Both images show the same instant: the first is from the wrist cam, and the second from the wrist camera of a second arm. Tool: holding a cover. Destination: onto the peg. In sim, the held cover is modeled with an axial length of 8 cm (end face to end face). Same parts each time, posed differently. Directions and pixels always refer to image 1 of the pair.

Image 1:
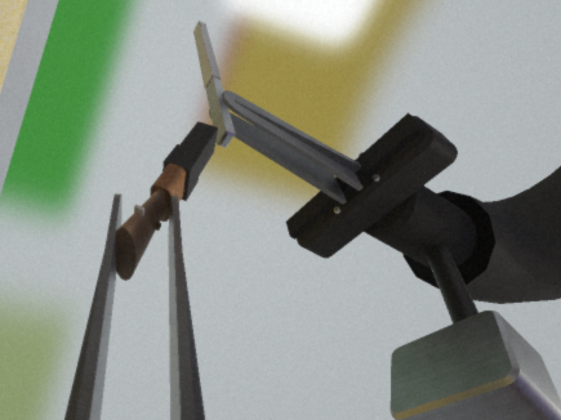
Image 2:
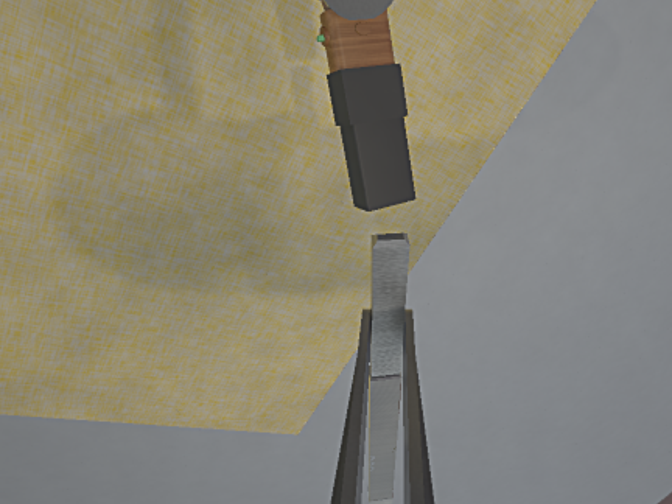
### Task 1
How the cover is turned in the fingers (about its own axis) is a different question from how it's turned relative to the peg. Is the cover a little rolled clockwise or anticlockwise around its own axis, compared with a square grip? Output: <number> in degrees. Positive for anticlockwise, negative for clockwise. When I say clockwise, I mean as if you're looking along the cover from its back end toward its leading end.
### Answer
-0.3
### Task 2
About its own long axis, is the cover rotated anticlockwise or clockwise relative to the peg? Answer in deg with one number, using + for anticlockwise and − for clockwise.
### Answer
+20.7
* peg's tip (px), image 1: [226, 141]

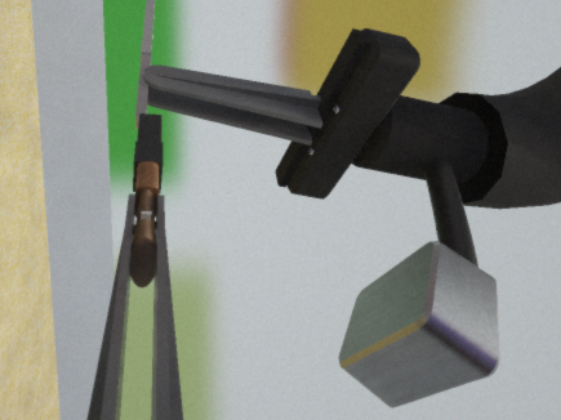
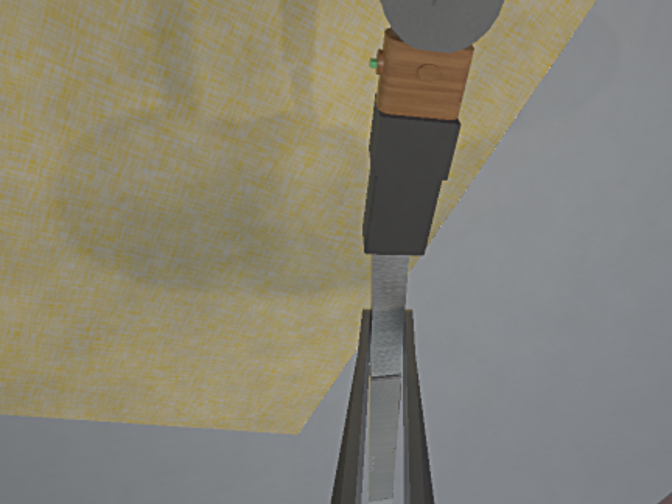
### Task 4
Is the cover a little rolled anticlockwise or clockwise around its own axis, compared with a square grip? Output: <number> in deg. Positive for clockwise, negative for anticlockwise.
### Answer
+0.4
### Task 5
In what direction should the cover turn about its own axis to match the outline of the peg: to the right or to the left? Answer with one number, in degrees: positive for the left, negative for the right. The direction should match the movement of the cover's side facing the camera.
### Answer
+0.4
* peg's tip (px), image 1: [140, 123]

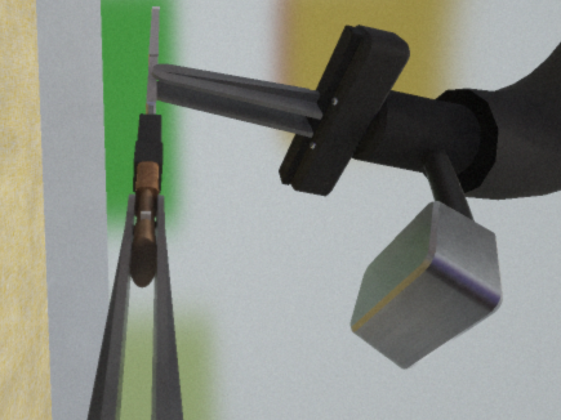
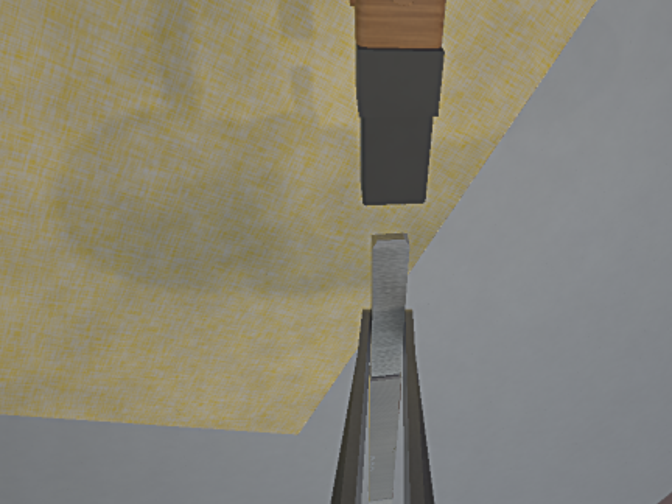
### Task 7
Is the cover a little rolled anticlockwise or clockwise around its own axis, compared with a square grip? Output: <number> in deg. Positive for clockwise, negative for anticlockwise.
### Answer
0.0
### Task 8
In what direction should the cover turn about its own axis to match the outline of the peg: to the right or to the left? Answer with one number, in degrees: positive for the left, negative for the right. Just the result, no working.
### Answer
0.0
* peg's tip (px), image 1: [150, 111]

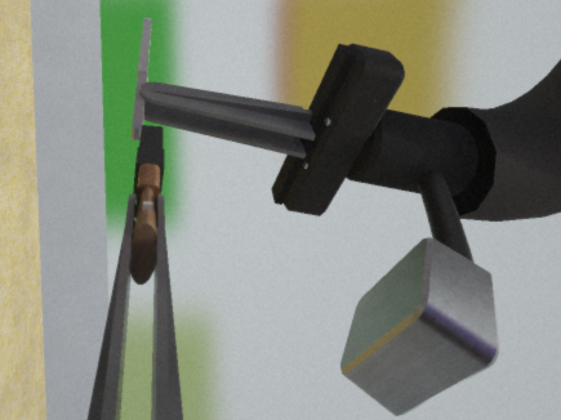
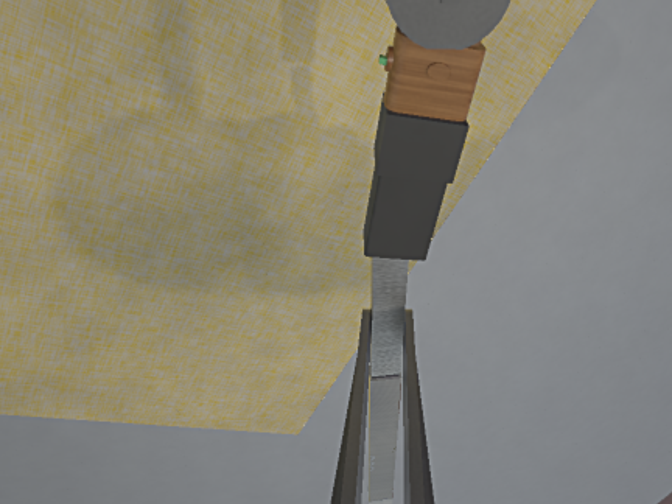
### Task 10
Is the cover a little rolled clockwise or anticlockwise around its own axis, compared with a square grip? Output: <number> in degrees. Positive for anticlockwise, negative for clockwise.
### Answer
-2.4
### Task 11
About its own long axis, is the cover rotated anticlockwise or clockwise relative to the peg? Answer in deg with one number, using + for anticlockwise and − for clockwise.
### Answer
-2.4
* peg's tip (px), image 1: [136, 134]

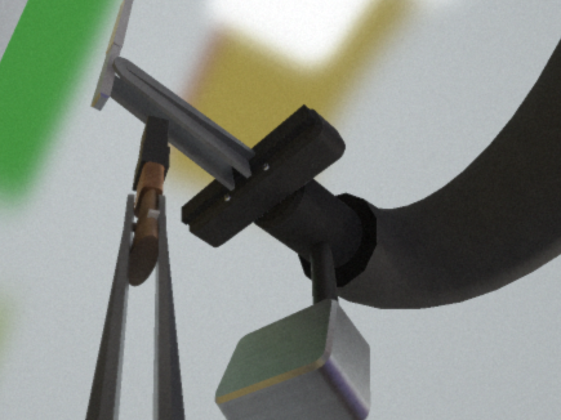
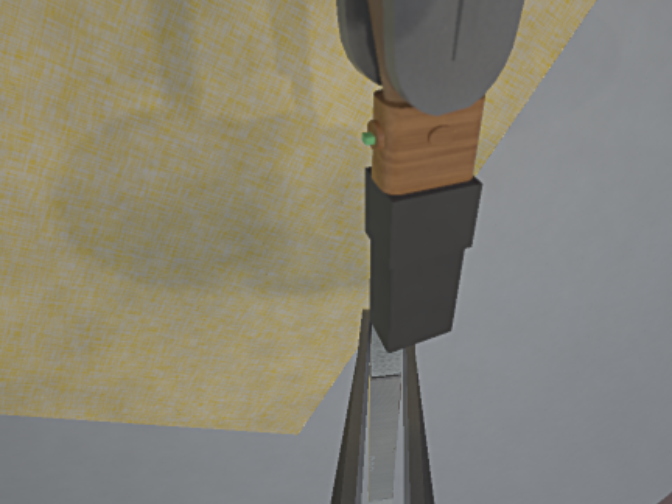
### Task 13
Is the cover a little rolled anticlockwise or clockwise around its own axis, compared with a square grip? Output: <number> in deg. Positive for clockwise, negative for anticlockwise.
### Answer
+11.7
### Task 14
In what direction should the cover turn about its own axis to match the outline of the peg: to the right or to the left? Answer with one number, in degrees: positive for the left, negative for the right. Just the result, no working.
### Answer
-17.3
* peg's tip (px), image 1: [99, 102]

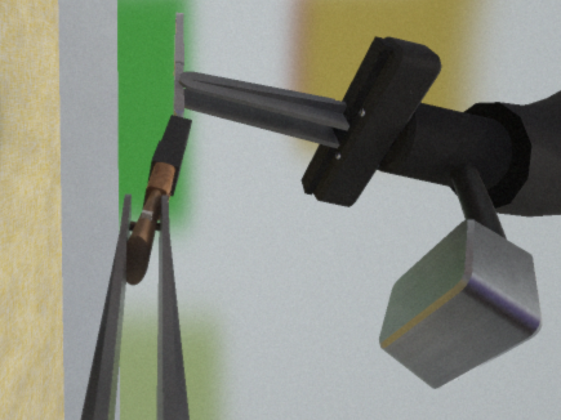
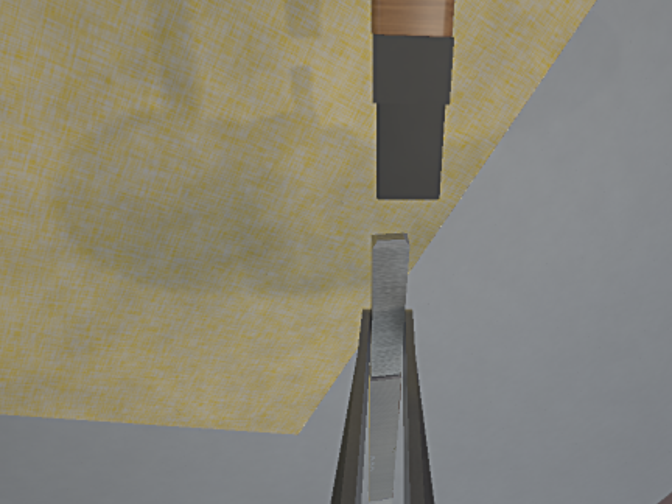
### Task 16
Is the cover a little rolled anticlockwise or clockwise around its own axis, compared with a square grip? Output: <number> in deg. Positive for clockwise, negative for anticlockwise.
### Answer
+4.8
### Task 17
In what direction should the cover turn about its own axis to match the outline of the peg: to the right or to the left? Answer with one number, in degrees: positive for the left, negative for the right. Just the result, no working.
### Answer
+4.8
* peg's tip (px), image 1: [178, 119]
